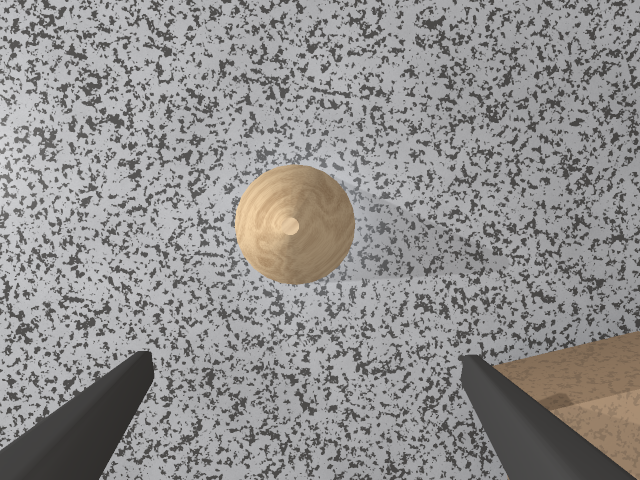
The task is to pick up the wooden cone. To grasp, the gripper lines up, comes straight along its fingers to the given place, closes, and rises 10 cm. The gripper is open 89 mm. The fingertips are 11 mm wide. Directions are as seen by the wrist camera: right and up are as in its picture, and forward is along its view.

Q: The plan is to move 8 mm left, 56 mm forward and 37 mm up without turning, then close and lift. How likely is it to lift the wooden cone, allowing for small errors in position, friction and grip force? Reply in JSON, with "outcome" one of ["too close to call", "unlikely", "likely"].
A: {"outcome": "too close to call"}

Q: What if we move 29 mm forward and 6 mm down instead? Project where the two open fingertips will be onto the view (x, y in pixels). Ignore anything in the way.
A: (188, 354) and (432, 357)

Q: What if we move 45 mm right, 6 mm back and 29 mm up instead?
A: (310, 263) and (634, 268)

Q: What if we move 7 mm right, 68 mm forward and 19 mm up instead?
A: (232, 274) and (421, 277)

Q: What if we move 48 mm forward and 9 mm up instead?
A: (204, 303) and (419, 306)

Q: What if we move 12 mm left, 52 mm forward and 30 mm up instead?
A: (179, 254) and (389, 257)

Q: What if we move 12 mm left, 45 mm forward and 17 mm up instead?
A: (173, 284) and (392, 288)

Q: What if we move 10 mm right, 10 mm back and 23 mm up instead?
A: (174, 288) and (514, 293)

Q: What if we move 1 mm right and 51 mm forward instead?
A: (208, 324) and (418, 327)
